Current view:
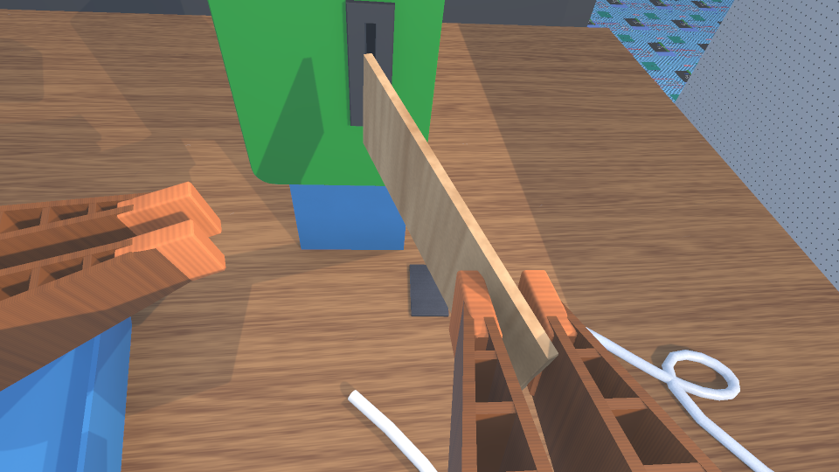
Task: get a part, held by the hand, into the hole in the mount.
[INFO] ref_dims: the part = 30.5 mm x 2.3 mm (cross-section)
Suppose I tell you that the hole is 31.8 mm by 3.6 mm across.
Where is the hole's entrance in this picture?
x=370, y=72

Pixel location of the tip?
x=366, y=101

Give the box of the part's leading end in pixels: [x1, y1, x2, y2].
[362, 52, 371, 142]

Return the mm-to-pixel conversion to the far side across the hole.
2.8

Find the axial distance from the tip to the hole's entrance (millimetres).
24 mm

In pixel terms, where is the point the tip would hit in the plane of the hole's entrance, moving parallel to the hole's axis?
x=367, y=61

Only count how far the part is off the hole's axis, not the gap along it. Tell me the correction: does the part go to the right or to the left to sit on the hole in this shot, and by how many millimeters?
To the right, 1 millimeter

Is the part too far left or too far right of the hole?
left

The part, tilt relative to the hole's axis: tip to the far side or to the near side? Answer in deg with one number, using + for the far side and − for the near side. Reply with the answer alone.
-6.1

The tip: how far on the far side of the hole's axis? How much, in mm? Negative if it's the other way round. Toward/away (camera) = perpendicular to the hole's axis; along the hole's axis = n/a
-4

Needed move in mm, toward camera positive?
-4 mm

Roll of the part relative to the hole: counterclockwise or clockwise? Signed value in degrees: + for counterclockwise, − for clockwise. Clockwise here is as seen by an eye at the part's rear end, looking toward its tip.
0.0
